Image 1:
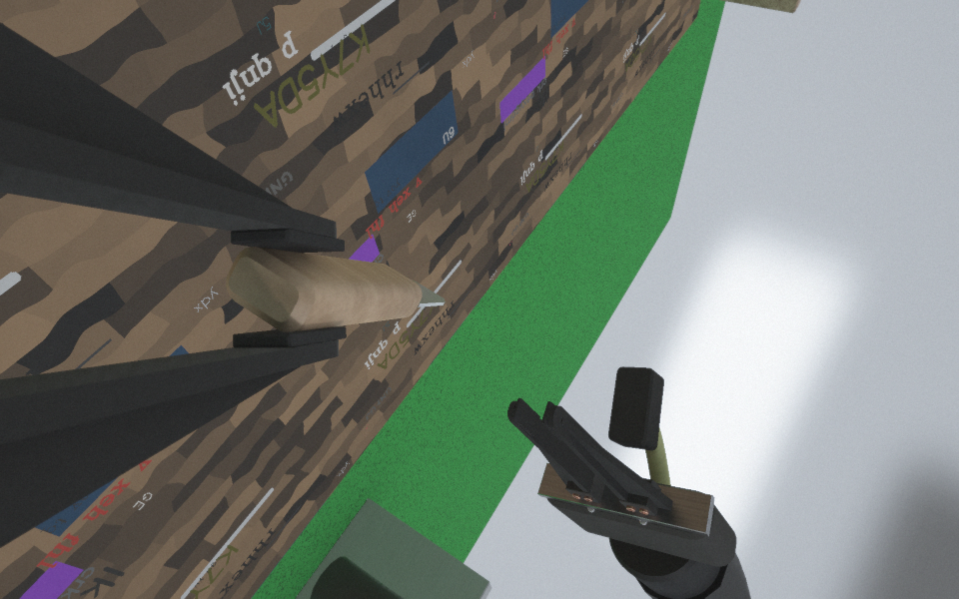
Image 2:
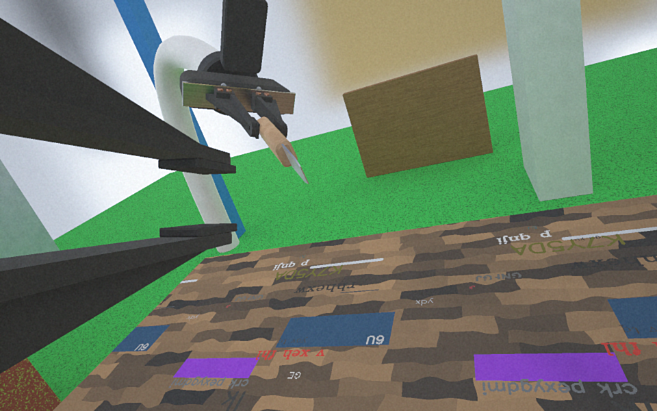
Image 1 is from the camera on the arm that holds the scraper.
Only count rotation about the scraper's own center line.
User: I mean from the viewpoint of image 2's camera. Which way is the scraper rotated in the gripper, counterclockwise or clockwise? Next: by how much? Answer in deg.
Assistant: Counterclockwise, 31 degrees
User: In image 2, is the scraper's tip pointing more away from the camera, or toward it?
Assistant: Toward
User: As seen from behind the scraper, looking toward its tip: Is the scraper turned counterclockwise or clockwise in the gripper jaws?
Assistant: Clockwise
